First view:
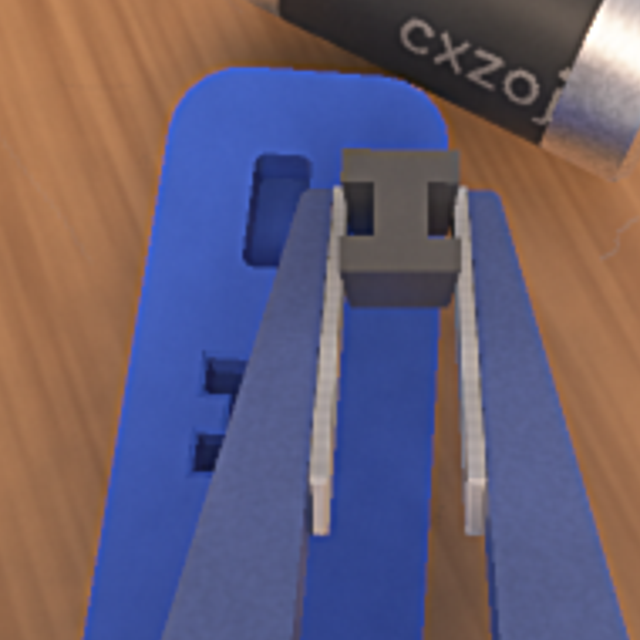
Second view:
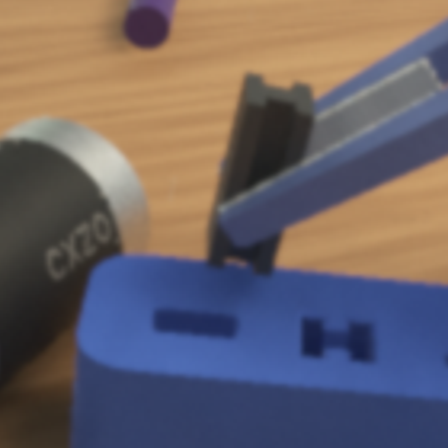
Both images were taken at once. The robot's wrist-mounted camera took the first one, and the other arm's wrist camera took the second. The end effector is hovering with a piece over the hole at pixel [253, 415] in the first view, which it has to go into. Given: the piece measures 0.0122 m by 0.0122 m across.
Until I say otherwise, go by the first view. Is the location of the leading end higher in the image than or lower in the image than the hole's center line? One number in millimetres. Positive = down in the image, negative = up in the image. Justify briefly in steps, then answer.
Leading end at (399, 257), hole at (253, 415)
Gap along the axis ≈ 5.4 mm
Pushed straight in, it lands at (398, 268)
Its miss has a component of 148.5 px up in the image
Scale that way ≈ 8.29 px/mm
Offset = 148.5 / 8.29 = 17.9 mm
=> -17.9
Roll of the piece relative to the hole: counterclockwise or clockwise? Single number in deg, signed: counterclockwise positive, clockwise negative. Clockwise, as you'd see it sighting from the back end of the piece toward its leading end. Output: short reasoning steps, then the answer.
Across its leading end, its midline runs from (351, 257) to (448, 257)
Matched to the hole, that would run from (351, 254) to (448, 260)
So it's rolled about 3° counterclockwise
=> +3
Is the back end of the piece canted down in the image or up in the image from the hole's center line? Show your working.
Leading end at (399, 257)
30 mm back along its center line: (400, 216)
If it were straight, that would be at (408, 182)
The difference has a component of 32.8 px down in the image
At about 9.41 px/mm, that's 32.8 / 9.41 = 3.5 mm
Its back end leans asin(3.5 / 30) = 7° that way, so its leading end points up in the image
=> Down
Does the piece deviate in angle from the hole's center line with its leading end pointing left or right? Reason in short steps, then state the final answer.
Leading end at (399, 257)
30 mm back along its center line: (400, 216)
If it were straight, that would be at (408, 182)
The difference has a component of 7.9 px left
At about 9.59 px/mm, that's 7.9 / 9.59 = 0.8 mm
Its back end leans asin(0.8 / 30) = 2° that way, so its leading end points right
=> Right
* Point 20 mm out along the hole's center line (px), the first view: (240, 386)
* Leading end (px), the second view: (238, 253)
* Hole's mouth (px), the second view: (337, 337)
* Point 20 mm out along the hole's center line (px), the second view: (352, 241)
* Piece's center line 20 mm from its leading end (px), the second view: (262, 161)
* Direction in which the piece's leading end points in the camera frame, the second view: [-0.26, 0.85, 0.47]
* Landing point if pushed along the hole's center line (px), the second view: (235, 278)
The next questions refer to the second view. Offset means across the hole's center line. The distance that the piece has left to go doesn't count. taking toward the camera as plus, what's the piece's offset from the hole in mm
-15.1 mm
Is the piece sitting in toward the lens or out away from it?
out
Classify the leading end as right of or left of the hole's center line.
Left
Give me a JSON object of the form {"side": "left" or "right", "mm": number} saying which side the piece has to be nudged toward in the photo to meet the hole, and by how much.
{"side": "right", "mm": 19.9}
